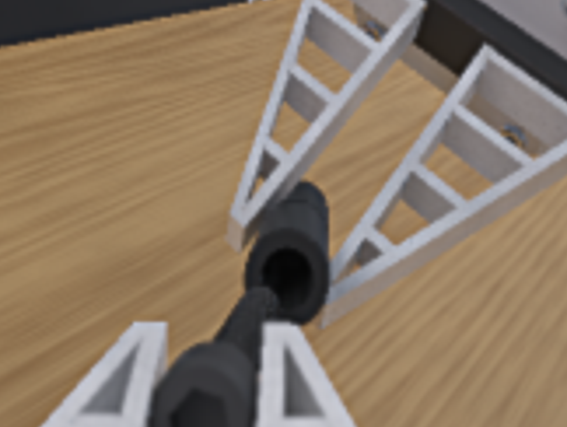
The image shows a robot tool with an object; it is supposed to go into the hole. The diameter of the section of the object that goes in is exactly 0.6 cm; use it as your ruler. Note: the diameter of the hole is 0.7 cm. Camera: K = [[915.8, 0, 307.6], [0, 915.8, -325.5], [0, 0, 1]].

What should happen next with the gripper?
Tilt the object's back end 2 deg right, pivoting on its tip. Move the object 3.4 mm right and 3.4 mm toward the top of the picture. Then slide it straight in.

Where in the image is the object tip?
(258, 314)

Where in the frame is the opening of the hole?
(286, 278)

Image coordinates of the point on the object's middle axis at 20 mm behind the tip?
(238, 353)

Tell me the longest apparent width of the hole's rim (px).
64

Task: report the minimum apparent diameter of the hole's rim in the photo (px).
54

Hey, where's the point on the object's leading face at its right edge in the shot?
(281, 314)

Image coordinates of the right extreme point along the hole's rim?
(313, 278)

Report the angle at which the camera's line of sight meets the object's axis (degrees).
11

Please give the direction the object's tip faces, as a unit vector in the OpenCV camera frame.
[0.06, 0.42, 0.90]

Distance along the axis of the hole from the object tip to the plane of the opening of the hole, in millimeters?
Hard to tell from nearly end-on: about 0 to 11 mm. A look from the side would settle it.

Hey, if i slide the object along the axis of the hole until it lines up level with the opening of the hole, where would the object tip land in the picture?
(259, 309)

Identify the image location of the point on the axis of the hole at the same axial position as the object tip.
(286, 282)
